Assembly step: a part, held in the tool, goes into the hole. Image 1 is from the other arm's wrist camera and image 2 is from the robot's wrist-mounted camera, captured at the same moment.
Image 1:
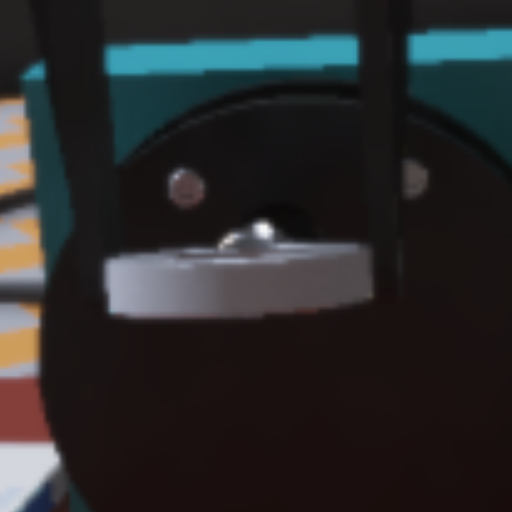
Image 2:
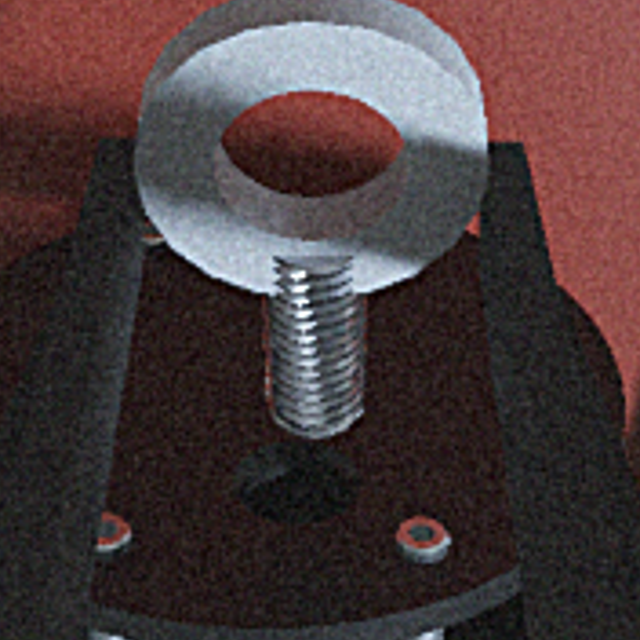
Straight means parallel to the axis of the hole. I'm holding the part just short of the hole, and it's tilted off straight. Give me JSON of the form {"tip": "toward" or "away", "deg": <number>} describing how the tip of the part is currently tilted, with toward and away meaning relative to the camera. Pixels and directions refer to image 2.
{"tip": "away", "deg": 11}

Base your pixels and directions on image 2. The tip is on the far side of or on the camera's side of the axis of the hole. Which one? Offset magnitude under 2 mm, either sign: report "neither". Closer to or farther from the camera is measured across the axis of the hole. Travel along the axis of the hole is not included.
neither

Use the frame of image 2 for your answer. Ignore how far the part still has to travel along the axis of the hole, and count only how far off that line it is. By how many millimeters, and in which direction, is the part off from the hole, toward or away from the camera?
1.5 mm toward the camera

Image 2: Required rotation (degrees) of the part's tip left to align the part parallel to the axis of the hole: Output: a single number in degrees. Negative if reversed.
1

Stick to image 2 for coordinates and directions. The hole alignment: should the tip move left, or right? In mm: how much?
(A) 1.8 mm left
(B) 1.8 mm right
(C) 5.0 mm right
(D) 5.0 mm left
A

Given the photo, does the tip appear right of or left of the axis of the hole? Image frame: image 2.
Right

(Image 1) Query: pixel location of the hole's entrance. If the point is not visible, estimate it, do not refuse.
[281, 249]

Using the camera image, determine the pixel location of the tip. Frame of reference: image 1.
[261, 260]

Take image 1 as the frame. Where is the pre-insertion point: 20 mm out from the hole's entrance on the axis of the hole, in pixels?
[270, 287]

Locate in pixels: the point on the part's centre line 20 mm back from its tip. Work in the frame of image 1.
[249, 270]

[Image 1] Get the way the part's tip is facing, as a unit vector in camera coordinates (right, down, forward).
[-0.05, -0.13, 0.99]

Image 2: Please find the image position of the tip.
[315, 402]

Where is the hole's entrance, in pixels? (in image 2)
[296, 481]

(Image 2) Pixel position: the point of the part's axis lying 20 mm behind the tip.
[313, 253]

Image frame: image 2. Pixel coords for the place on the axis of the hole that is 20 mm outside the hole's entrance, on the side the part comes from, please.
[298, 316]

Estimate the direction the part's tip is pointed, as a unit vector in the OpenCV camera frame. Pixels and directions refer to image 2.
[0.01, 0.82, 0.57]

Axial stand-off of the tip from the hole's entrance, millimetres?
10.9 mm

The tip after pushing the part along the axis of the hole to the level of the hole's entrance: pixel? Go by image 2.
[314, 490]

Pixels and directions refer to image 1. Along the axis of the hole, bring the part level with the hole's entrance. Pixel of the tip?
[267, 240]
